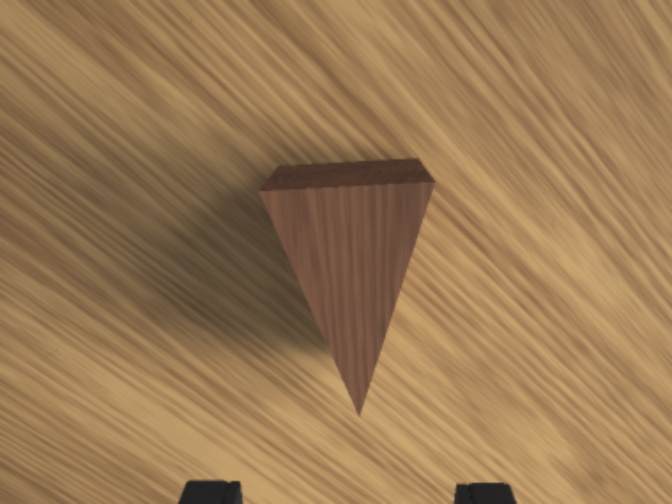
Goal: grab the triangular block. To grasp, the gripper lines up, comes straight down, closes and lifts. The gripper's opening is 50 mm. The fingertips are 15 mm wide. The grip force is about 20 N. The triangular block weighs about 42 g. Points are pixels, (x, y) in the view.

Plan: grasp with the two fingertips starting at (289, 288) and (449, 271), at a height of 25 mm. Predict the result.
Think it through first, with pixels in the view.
Way in: clear.
The fingers overlap it by 18 mm from their tips.
Width at the pads: 28 mm
Once gripped, the pads press on it about 20° from head-on.
Weight: about 42 g
Center of mass: (351, 252), 8 mm horizontally from the middle of where it's gripped
The pads can hold that.
Answer: It's held firmly, and lifts cleanly.
